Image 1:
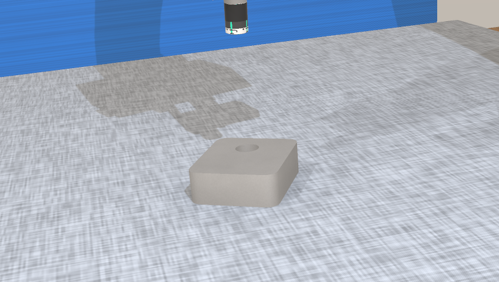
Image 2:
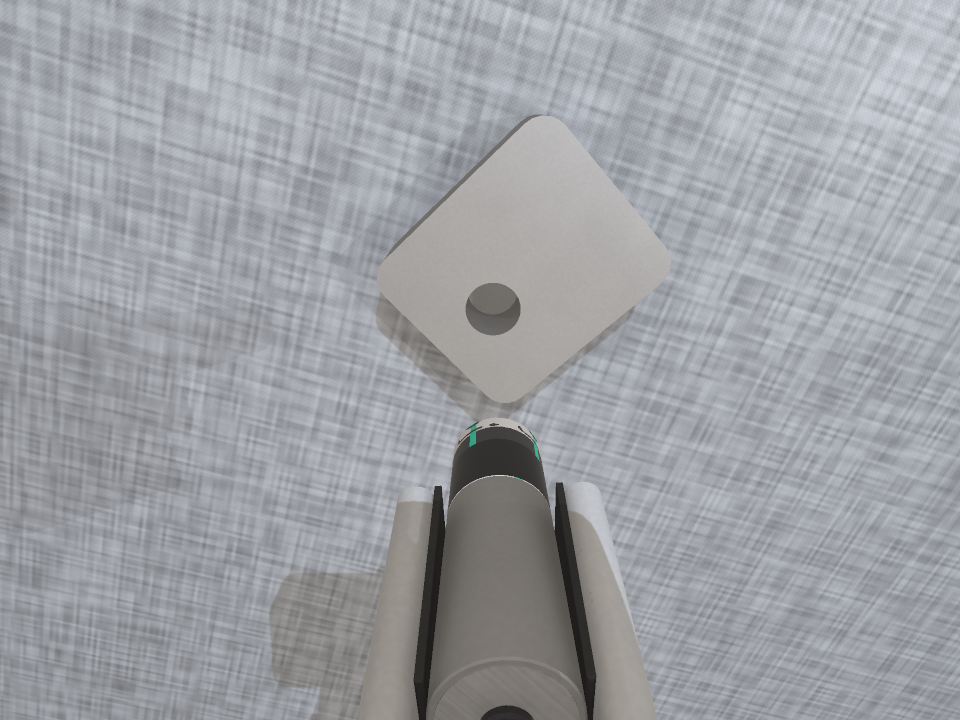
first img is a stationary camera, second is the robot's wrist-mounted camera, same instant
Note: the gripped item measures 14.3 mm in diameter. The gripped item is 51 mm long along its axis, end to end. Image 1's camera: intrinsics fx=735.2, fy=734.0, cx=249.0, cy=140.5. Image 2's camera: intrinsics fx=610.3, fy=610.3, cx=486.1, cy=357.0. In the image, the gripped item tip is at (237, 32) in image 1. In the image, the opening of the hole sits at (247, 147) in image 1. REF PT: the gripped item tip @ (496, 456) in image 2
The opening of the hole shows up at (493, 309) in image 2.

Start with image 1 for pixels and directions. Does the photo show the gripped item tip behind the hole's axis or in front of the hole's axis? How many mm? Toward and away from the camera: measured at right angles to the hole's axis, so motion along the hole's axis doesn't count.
0.4 mm behind
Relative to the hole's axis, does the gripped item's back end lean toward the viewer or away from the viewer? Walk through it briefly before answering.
If it were straight, the gripped item would be seen about 80° from end-on
It's seen about 76° from end-on
Its back end leans 80 - 76 = 4° toward the viewer, so its leading end points away from the viewer
=> toward
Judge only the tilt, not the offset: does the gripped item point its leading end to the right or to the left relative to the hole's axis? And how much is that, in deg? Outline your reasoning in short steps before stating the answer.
Leading end at (237, 32)
10 mm back along its center line: (236, 16)
If it were straight, that would be at (235, 16)
The difference has a component of 0.5 px to the right
At about 1.61 px/mm, that's 0.5 / 1.61 = 0.3 mm
Its back end leans asin(0.3 / 10) = 2° that way, so its leading end points to the left
=> 2° left
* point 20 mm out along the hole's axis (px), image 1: (244, 119)
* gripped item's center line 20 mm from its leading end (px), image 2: (499, 526)
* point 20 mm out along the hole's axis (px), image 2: (493, 334)
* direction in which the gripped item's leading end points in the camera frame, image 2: [0.00, -0.32, 0.95]
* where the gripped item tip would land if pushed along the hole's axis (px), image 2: (493, 311)
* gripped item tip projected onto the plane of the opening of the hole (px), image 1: (246, 147)
